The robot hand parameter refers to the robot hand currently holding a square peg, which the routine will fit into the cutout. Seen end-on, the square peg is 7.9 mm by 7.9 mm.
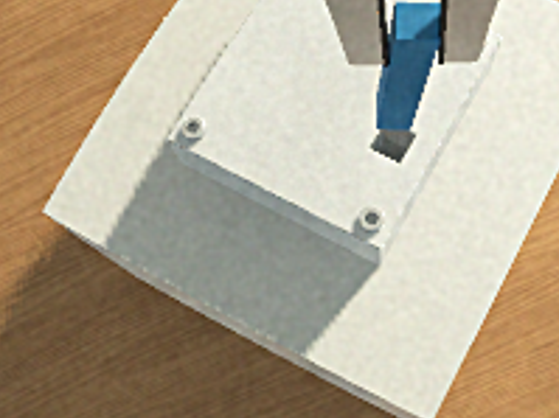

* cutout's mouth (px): (392, 141)
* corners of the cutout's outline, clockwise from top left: (385, 119), (416, 134), (399, 163), (368, 148)
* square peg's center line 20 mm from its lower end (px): (402, 79)
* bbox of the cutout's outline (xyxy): [368, 119, 416, 163]
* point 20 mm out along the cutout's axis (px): (394, 110)
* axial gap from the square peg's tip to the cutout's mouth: 20.2 mm
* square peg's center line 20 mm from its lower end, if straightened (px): (395, 76)
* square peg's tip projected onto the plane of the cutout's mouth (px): (391, 145)
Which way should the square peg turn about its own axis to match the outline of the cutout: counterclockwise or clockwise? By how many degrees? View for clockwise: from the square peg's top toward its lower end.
29° clockwise
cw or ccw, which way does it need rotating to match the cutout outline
cw
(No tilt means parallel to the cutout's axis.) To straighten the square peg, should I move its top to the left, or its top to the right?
Top to the left
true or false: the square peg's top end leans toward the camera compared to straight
true
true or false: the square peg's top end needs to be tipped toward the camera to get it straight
false
